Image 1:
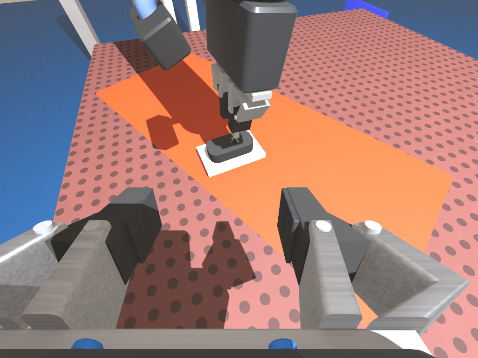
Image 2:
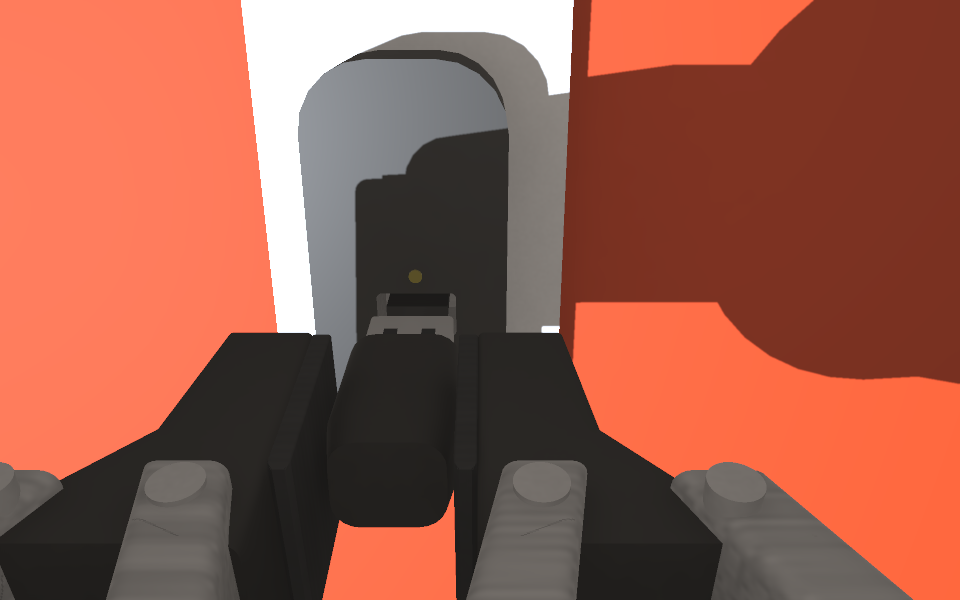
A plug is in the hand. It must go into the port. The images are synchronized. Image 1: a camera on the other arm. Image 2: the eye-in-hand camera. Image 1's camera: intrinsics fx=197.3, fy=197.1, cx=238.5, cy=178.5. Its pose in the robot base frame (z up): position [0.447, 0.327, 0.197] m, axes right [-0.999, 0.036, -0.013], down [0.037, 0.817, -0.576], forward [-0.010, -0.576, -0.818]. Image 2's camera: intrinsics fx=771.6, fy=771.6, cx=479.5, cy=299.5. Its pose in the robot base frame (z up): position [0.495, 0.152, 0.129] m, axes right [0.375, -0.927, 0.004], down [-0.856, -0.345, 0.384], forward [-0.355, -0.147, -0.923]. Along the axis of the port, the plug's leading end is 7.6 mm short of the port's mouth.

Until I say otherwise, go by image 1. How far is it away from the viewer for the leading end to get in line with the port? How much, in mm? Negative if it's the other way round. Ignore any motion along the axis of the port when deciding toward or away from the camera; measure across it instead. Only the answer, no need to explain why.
0.0
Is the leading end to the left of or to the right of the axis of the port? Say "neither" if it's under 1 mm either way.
neither
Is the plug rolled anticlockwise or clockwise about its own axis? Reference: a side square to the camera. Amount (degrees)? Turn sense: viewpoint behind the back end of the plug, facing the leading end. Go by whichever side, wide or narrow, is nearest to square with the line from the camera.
Unclear from this view: somewhere between 0.0 degrees and 36.0 degrees anticlockwise. A closer look or another angle would help.
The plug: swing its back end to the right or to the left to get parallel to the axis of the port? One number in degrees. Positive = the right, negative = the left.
0.1
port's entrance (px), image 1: [235, 139]
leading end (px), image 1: [235, 135]
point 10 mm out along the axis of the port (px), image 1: [235, 133]
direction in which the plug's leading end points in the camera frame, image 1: [0.01, 0.58, 0.82]
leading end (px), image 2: [413, 337]
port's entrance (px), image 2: [416, 314]
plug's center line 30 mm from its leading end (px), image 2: [392, 457]
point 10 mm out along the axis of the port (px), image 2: [411, 343]
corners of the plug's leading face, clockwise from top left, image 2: [370, 315], [453, 315], [454, 358], [373, 358]
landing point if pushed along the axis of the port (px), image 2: [416, 315]
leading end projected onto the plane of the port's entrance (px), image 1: [235, 139]
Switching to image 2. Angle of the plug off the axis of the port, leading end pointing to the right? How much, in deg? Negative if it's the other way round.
-0.2
